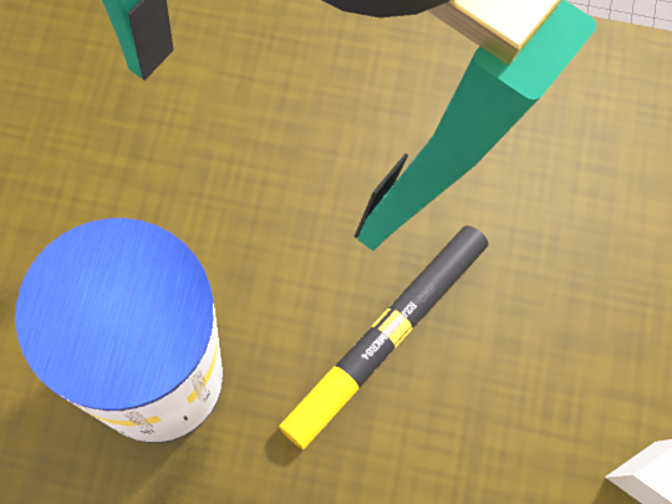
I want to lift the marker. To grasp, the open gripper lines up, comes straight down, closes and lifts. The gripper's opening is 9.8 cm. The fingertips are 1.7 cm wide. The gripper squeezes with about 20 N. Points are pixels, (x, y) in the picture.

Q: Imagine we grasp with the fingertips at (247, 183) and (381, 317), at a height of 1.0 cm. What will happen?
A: A finger hits the marker on the way in.
